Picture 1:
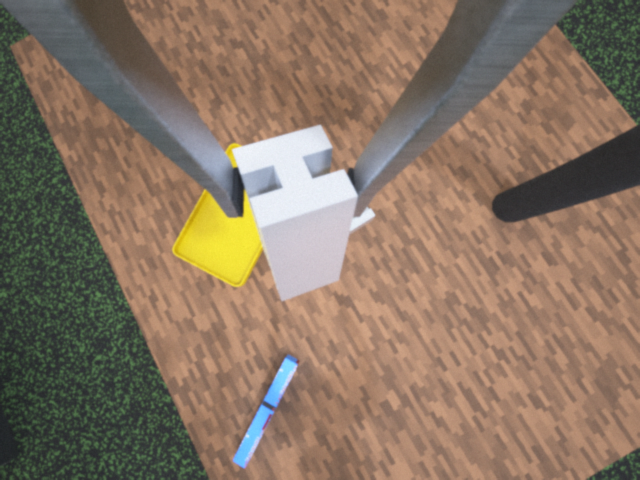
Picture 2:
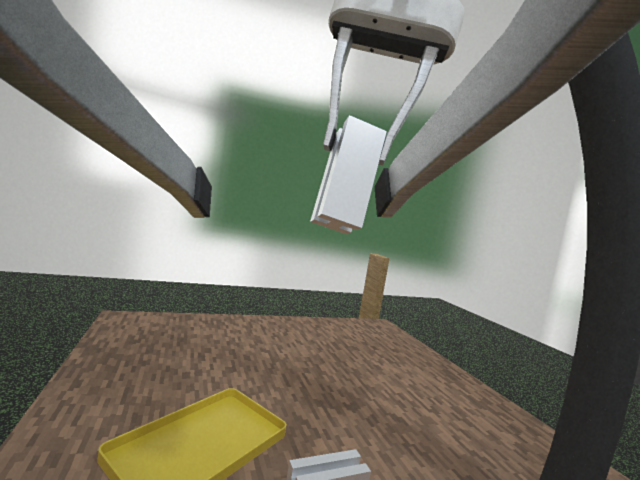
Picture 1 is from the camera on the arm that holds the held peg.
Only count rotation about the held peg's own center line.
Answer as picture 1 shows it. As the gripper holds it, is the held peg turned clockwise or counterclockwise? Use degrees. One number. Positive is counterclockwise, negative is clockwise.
19

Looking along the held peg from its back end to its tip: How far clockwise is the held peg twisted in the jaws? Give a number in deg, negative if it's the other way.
-19

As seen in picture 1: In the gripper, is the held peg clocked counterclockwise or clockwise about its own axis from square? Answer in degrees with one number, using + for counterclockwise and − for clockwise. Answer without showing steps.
19

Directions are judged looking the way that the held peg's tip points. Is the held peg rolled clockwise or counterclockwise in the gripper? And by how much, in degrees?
counterclockwise, 19°
